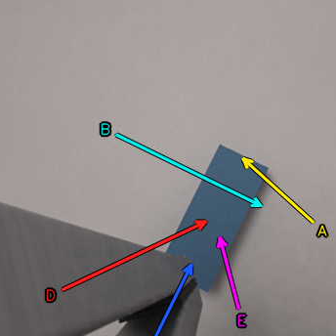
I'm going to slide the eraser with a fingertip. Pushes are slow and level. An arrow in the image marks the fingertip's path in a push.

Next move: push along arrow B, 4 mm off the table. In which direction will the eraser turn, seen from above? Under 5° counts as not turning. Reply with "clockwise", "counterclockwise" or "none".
clockwise
